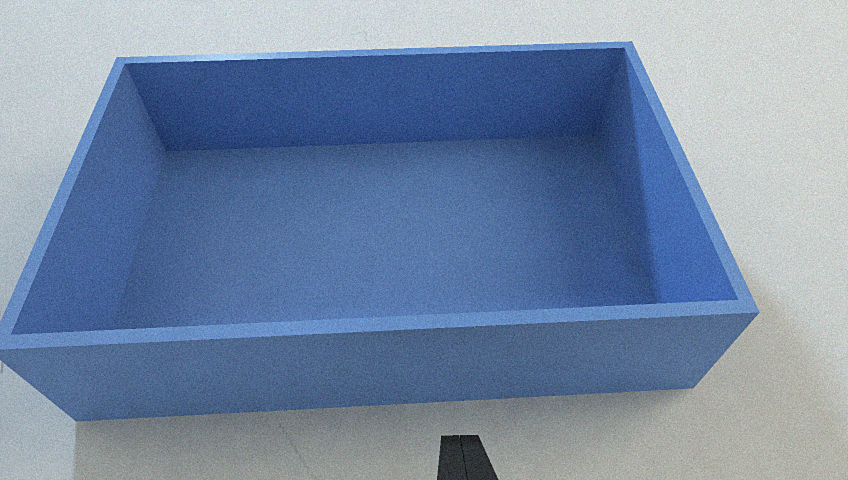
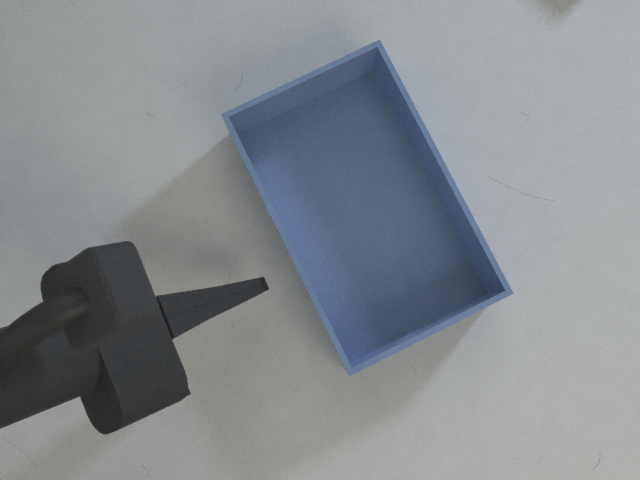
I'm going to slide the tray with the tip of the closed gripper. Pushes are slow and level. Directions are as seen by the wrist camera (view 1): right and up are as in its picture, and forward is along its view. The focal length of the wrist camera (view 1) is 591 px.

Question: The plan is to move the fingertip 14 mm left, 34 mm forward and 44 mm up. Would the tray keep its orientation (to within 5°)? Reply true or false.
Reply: true

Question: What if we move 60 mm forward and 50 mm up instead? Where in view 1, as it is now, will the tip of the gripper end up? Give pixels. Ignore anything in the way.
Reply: (449, 258)

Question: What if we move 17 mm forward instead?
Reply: (455, 440)
